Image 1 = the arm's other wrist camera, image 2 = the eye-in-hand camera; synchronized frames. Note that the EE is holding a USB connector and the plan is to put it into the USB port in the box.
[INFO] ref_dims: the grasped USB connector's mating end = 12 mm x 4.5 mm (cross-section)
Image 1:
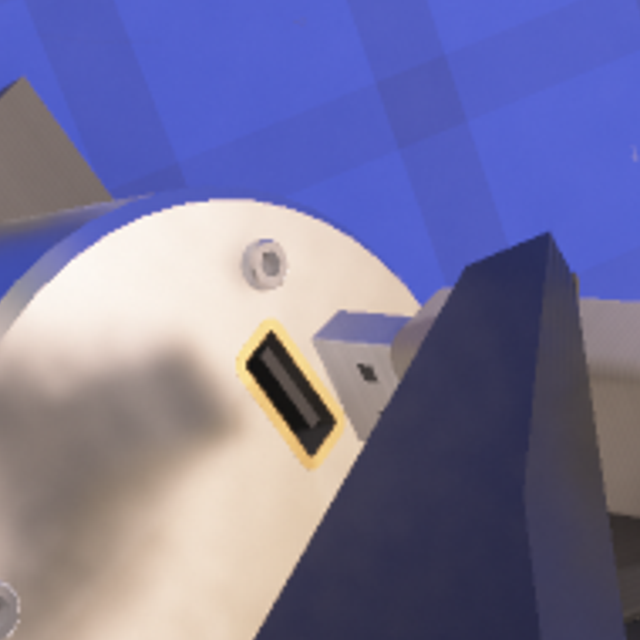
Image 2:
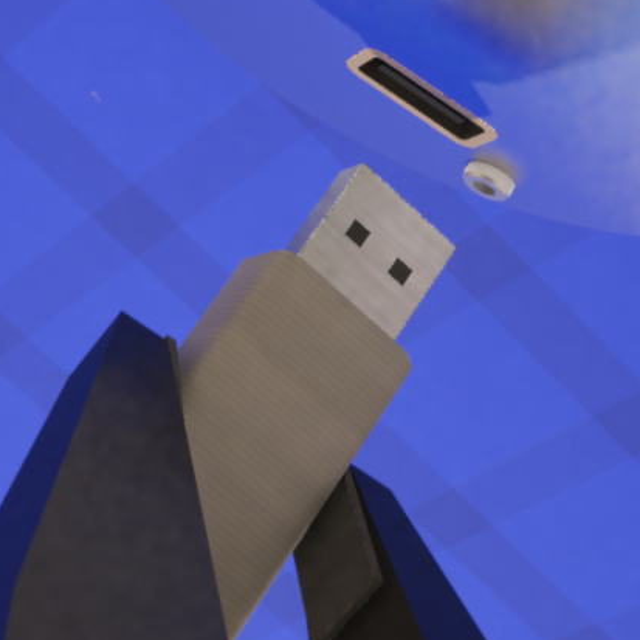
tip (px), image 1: (347, 375)
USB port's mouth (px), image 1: (291, 394)
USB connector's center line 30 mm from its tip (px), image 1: (609, 406)
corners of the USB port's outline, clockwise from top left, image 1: (271, 327), (338, 422), (311, 460), (242, 364)
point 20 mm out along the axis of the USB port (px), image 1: (444, 382)
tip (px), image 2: (399, 208)
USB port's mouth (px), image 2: (421, 99)
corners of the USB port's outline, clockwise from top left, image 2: (356, 68), (376, 55), (487, 130), (463, 141)
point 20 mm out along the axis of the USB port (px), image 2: (319, 278)
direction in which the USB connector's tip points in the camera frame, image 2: [0.57, -0.75, 0.34]
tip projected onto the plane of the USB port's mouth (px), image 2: (452, 113)
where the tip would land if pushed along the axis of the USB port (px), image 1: (268, 382)
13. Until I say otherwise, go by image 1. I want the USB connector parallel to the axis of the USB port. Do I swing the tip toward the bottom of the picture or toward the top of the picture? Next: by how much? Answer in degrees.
down, 8.2°
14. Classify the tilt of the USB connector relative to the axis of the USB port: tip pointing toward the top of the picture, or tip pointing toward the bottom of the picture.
up
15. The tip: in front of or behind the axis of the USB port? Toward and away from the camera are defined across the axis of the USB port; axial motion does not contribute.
in front
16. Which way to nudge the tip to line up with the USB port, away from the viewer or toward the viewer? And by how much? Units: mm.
away, 2.9 mm
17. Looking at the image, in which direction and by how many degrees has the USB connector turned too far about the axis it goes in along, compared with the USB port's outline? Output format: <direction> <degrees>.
clockwise 5.6
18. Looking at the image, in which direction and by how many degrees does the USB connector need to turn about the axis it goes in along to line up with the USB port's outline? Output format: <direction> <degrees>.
counterclockwise 5.6
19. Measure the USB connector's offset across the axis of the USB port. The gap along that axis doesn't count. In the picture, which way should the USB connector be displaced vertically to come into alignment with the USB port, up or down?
Down
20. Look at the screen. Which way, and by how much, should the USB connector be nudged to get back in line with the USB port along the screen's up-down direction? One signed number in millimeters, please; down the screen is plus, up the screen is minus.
+1.3 mm
